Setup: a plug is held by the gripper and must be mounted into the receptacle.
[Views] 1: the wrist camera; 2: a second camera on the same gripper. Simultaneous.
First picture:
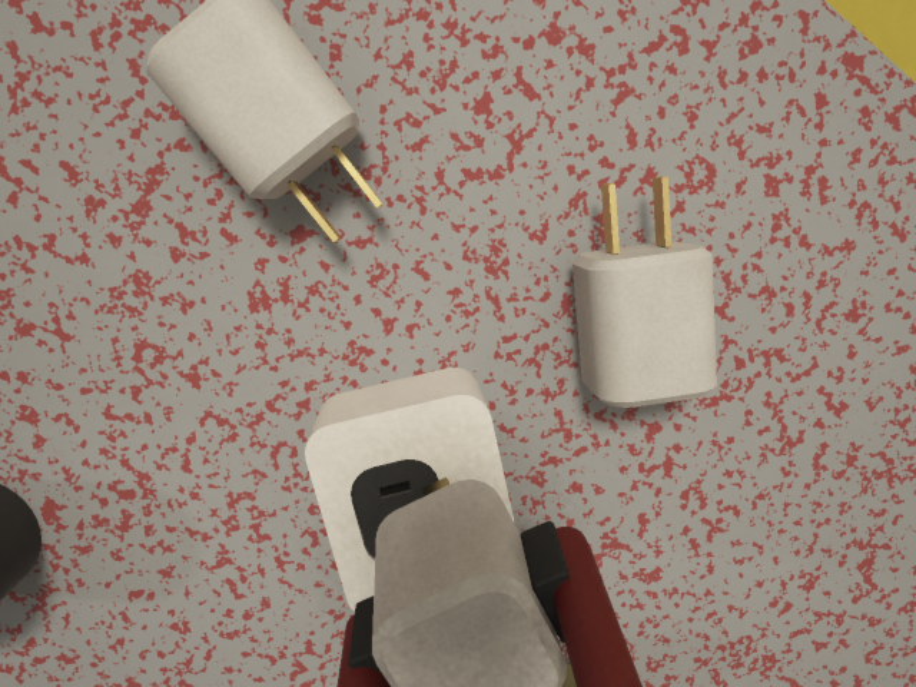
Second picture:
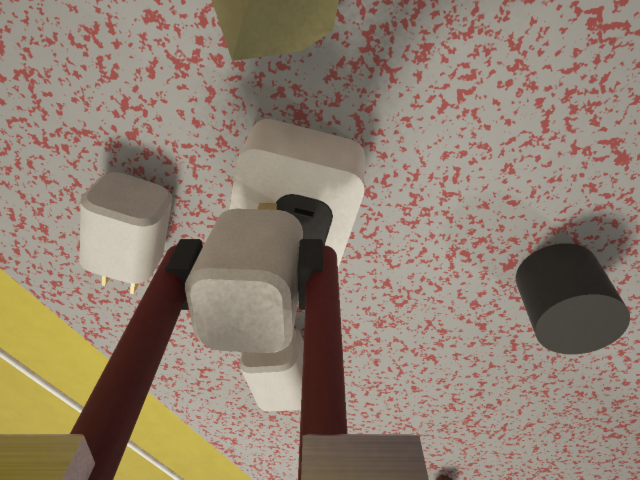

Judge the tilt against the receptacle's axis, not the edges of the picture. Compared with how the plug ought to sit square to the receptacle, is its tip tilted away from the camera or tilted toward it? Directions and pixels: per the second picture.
Away from the camera
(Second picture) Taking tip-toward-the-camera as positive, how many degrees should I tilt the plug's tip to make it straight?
4.4 degrees
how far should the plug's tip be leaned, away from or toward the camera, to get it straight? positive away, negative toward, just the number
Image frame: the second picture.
-4.4°
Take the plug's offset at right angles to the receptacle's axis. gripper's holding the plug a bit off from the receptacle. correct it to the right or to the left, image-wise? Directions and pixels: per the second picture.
to the right
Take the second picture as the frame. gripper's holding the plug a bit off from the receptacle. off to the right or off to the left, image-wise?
to the left
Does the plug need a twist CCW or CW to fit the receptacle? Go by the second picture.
It needs a 13.6° twist CW.
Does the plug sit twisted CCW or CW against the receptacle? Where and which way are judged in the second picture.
It sits twisted 13.6° CCW.
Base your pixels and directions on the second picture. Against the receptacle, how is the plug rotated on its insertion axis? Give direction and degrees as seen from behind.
Anticlockwise 13.6°
